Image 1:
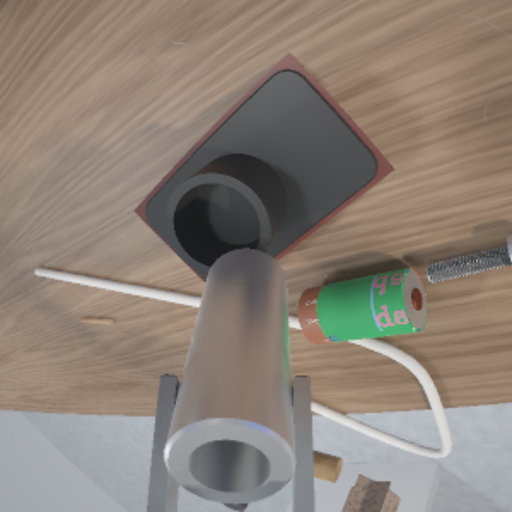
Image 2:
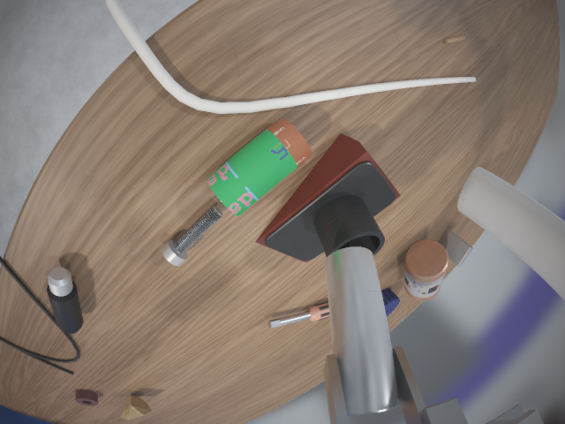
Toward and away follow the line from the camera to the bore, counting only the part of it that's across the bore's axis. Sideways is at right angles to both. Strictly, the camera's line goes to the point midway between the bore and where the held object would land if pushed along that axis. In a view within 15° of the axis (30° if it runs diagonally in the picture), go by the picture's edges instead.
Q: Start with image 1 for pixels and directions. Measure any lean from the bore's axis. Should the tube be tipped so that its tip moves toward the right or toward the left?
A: Its tip should move toward the right.

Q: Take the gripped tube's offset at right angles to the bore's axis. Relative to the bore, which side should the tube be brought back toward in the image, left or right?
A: Left

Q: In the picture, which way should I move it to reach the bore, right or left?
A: left

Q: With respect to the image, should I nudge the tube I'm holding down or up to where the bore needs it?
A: up
